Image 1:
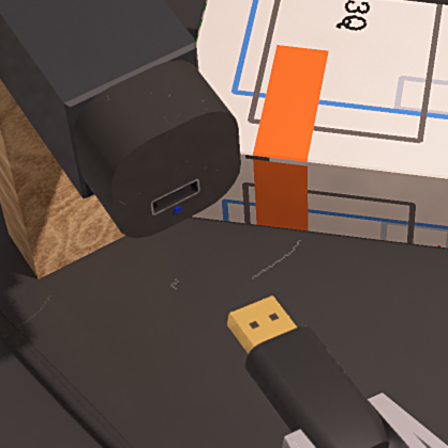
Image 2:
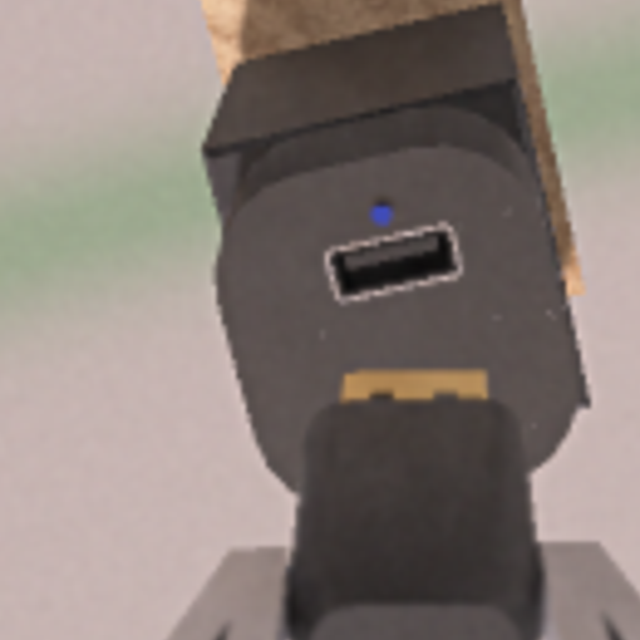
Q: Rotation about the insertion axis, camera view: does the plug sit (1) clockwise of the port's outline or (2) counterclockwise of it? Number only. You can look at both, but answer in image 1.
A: 1
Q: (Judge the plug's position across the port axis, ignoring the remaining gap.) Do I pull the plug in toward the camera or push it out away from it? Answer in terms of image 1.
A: Push it out away from the camera, 1.7 mm.
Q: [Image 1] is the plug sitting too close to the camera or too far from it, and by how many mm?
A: too close to the camera, 1.7 mm
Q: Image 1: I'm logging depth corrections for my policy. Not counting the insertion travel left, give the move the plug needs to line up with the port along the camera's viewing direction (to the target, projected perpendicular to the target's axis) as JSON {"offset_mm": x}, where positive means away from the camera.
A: {"offset_mm": 1.7}
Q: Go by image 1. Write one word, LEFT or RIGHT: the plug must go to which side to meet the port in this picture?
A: RIGHT
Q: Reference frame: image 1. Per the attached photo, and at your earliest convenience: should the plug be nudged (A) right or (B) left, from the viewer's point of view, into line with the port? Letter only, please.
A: A
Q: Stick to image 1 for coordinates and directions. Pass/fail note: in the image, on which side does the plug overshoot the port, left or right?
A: Left
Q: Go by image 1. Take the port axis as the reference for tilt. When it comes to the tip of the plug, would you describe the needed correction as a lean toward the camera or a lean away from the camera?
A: Toward
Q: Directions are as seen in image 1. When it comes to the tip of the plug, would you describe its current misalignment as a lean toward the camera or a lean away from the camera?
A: Away
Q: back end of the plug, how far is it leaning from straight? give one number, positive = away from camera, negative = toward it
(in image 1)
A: -2°
